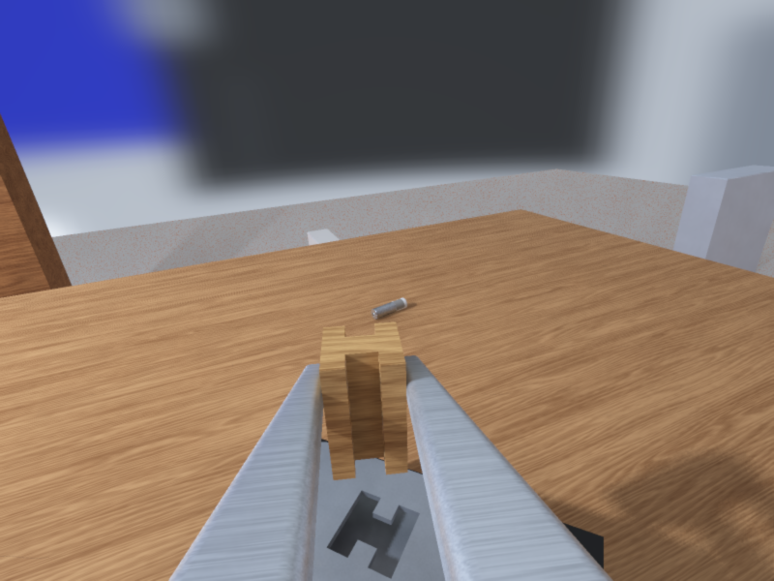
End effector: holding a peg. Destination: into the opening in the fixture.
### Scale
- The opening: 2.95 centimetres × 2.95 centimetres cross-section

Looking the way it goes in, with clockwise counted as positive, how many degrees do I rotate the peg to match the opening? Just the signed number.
+32

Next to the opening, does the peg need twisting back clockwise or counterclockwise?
clockwise
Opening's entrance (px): [374, 529]
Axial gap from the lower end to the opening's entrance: 0.0407 m
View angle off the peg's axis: 44°
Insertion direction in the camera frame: [0.06, 0.91, 0.41]
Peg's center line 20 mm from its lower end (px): [365, 407]

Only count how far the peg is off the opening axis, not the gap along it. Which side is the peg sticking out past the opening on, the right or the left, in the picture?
right
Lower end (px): [368, 447]
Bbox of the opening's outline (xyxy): [328, 492, 418, 575]
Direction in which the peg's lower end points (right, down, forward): [0.04, 0.91, 0.42]

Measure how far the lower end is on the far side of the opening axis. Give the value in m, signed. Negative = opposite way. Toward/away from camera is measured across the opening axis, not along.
0.0056

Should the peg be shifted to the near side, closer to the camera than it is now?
Yes
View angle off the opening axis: 35°
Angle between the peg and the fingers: 90°

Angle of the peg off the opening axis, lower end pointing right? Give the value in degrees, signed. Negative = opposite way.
-1

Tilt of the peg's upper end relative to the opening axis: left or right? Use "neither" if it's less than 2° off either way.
neither
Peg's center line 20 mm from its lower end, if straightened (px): [364, 407]
